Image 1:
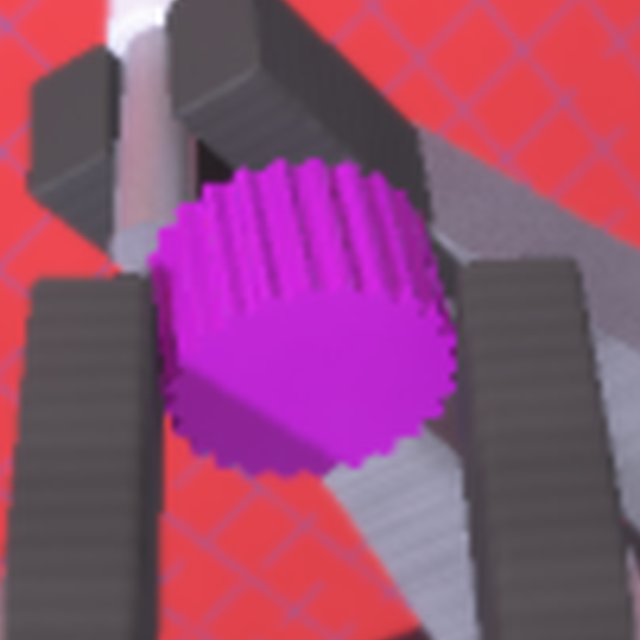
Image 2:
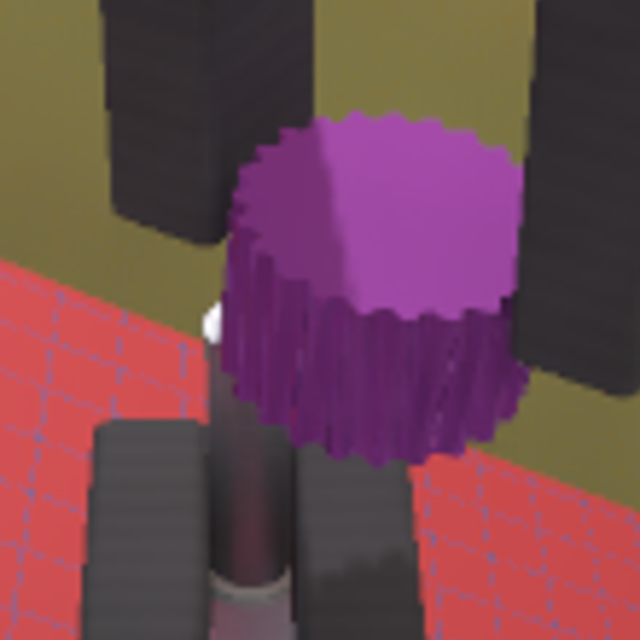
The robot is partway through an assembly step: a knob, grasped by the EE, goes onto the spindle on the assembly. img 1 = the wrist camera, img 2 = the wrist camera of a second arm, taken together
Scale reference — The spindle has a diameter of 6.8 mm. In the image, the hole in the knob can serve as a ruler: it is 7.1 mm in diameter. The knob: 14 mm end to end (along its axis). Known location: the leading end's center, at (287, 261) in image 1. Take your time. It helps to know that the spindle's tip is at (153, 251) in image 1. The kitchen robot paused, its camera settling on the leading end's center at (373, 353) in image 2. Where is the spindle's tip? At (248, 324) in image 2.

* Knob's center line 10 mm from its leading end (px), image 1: (307, 353)
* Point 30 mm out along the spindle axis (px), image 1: (141, 550)
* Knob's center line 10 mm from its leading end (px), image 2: (393, 248)
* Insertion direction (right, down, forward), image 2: [0.03, 0.86, 0.50]
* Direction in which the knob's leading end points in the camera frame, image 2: [-0.07, 0.81, 0.58]
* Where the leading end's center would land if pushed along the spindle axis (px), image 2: (372, 371)
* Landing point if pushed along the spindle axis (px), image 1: (286, 246)
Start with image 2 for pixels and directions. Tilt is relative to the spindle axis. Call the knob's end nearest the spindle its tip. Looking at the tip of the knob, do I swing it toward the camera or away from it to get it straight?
Toward
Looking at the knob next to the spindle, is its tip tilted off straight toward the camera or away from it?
Its tip is tilted off away from the camera.
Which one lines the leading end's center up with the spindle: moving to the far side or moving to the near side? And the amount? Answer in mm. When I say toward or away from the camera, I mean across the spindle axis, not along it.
Far side, 5.6 mm
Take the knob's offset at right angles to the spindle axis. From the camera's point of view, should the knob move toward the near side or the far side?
Toward the far side.
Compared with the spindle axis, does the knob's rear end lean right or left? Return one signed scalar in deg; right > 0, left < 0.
6
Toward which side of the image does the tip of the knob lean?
Left
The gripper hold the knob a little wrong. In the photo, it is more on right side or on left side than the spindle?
Right side
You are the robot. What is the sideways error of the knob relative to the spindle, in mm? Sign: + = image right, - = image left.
+9.4 mm
